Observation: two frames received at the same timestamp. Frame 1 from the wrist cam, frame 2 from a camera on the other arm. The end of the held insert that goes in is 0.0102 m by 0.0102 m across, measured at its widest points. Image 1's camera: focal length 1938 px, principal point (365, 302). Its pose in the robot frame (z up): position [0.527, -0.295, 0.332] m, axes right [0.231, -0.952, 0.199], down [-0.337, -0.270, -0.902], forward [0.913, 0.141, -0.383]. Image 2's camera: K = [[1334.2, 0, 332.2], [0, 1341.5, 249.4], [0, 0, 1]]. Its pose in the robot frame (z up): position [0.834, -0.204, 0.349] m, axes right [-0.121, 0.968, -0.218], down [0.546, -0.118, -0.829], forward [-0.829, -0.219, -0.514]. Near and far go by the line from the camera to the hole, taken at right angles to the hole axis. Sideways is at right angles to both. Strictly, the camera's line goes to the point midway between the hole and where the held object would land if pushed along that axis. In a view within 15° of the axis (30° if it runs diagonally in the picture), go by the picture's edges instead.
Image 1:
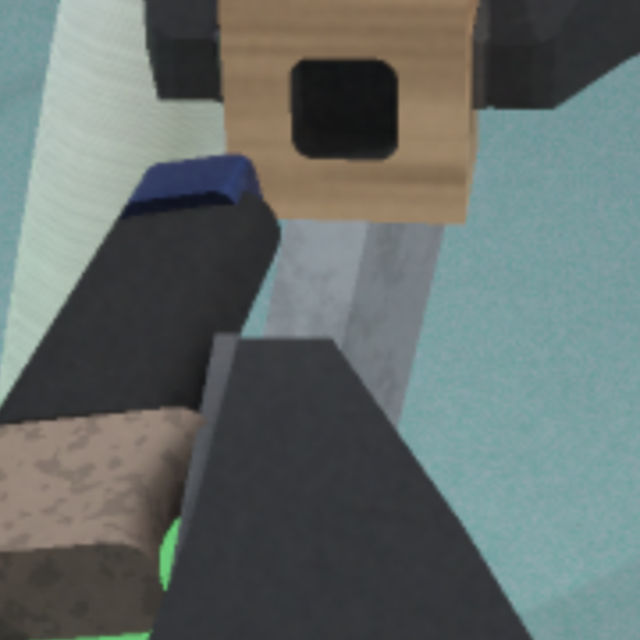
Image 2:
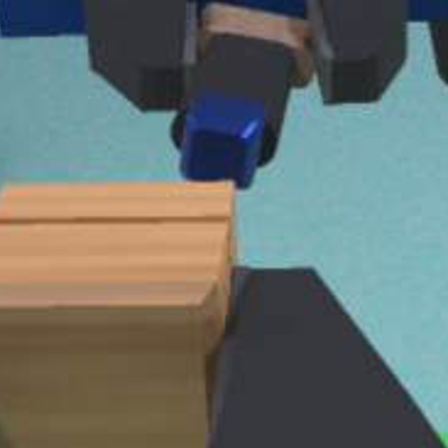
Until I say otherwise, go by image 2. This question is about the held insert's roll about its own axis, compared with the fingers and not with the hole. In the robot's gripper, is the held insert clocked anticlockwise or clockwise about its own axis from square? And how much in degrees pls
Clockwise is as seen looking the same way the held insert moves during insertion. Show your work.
Across its tip, its midline runs from (189, 153) to (244, 163)
Square in the fingers, that would run from (189, 158) to (245, 158)
So it's rolled about 11° anticlockwise
=> 11° anticlockwise

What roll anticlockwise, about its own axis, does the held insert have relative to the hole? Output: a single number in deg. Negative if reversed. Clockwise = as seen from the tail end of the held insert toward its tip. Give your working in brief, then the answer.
Across its tip, its midline runs from (189, 153) to (244, 163)
Matched to the hole, that would run from (189, 158) to (245, 158)
So it's rolled about 11° anticlockwise
=> 11

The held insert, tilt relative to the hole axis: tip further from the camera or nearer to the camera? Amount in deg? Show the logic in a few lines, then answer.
Tip at (217, 158)
50 mm back along its center line: (255, 47)
If it were straight, that would be at (241, 37)
The difference has a component of 6.0 px further from the camera
At about 5.81 px/mm, that's 6.0 / 5.81 = 1.0 mm
Its tail end leans asin(1.0 / 50) = 1° that way, so its tip points nearer to the camera
=> 1° nearer

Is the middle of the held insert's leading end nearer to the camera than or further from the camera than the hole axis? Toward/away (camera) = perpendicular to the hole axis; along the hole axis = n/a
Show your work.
Image 2: tip at (217, 158), hole at (128, 283)
Image 1: tip at (215, 197), hole at (344, 109)
Let g be the gap along the axis, d the offset away from image 2's camera, and s the offset to the right in image 2
s ≈ 6.8 mm
In image 2 it looks 18.9 mm out along the axis: 0.5 g - 0.87 d + 0.04 s = 18.9
In image 1 it looks 11.1 mm out along the axis: 0.37 g + 0.76 d + 0.53 s = 11.1
Solving: g = 29.5 mm, d = -4.5 mm
=> Nearer

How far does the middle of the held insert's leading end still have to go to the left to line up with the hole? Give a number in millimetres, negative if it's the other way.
6.8

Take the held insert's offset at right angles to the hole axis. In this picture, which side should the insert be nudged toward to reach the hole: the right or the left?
It should be nudged toward the left.
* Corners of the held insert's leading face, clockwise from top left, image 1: (165, 165), (246, 154), (265, 230), (186, 240)
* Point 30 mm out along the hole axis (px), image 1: (302, 228)
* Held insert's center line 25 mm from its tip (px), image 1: (144, 333)
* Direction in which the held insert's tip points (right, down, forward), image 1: [0.15, -0.47, 0.87]
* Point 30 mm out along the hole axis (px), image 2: (159, 174)
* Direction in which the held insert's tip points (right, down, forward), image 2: [-0.05, 0.43, -0.90]
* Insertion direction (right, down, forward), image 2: [0.00, 0.46, -0.89]
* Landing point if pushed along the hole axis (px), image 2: (196, 263)
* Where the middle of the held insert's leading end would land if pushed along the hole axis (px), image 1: (268, 84)
